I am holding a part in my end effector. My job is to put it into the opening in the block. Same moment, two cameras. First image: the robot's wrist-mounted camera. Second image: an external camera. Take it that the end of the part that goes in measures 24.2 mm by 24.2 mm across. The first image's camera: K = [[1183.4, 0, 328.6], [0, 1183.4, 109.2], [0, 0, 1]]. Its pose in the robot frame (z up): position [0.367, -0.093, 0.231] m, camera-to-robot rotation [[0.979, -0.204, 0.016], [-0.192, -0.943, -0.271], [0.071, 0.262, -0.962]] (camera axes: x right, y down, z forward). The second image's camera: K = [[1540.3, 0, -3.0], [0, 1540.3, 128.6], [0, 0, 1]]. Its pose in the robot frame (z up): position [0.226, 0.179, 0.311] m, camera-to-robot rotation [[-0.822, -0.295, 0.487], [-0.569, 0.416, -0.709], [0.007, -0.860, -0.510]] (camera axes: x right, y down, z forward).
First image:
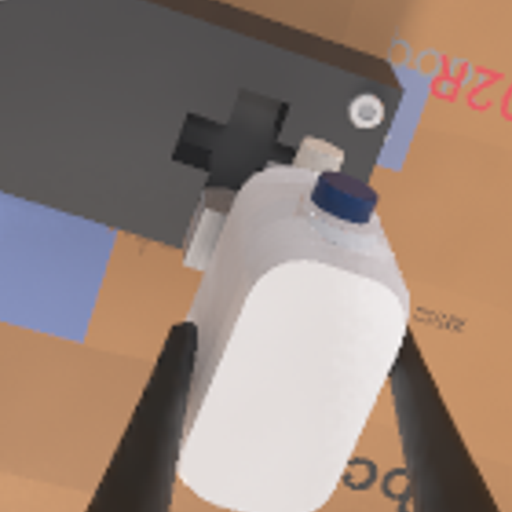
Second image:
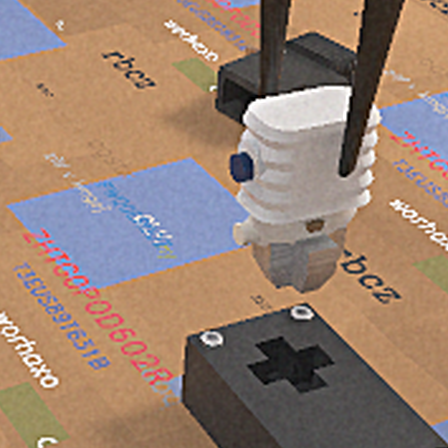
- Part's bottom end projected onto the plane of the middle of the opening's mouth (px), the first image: (262, 165)

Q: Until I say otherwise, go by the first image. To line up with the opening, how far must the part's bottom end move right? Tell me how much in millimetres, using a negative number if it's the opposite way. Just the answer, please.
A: -3.4
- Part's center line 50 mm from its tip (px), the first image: (290, 377)
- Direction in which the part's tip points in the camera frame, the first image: [-0.11, -0.29, 0.95]
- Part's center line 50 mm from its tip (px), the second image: (311, 120)

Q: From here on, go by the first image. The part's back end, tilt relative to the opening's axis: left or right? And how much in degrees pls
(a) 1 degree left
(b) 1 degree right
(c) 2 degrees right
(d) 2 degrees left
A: c

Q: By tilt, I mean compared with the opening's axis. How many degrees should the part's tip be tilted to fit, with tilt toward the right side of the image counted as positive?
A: 2°

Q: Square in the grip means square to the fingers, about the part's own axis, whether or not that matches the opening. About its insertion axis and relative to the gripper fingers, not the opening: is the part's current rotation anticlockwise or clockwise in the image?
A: clockwise
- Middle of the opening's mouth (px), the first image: (243, 157)
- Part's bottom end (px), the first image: (264, 219)
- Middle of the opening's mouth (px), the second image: (290, 364)
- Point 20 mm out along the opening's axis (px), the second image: (298, 309)
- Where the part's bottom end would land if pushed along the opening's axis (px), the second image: (284, 356)
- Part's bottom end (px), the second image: (294, 277)
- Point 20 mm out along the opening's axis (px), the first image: (243, 193)
